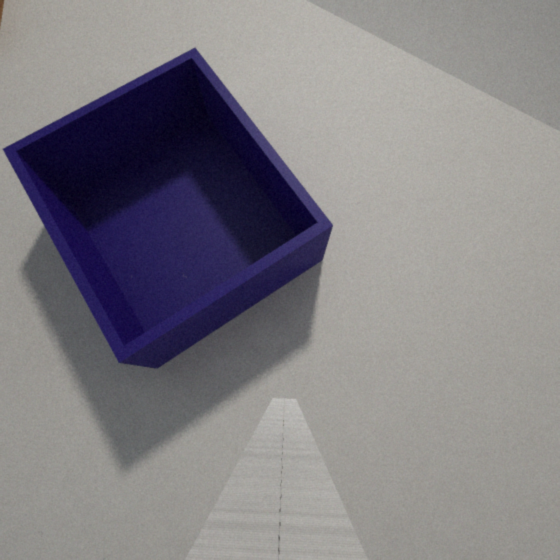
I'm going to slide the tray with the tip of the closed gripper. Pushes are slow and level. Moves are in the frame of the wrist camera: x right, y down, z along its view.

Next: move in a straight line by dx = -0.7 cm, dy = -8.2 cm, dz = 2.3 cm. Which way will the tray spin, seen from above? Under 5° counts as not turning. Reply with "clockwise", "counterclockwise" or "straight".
counterclockwise
